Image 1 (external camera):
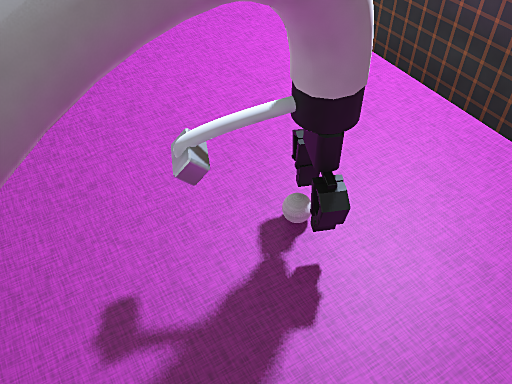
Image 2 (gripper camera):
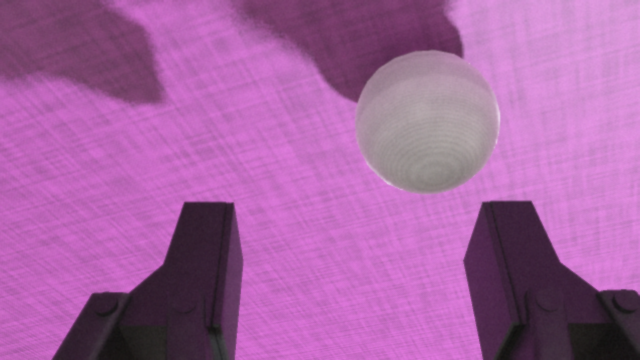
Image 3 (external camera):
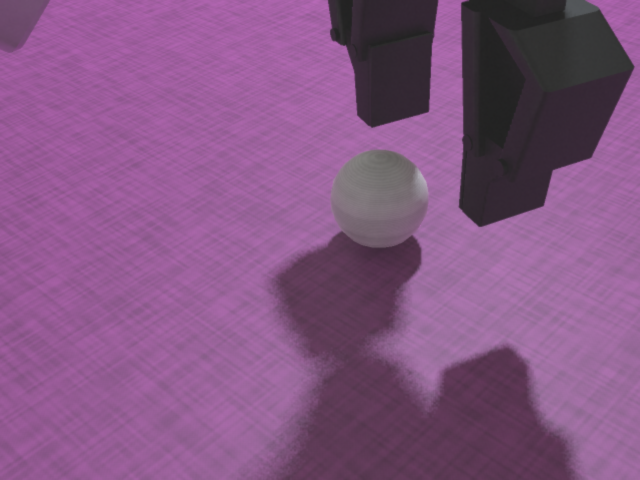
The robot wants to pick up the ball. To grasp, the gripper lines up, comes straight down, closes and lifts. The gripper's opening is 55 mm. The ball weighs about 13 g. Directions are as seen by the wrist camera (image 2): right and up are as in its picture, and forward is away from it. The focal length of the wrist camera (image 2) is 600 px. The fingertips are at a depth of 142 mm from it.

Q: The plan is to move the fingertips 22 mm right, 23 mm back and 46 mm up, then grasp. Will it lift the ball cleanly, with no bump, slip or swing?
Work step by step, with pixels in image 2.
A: Open fingertips: (336, 9) and (614, 9)
Their height above the table: 21 mm
Way in: clear.
Between the pads: nothing. They close 6 mm to the side of it.
Answer: No.
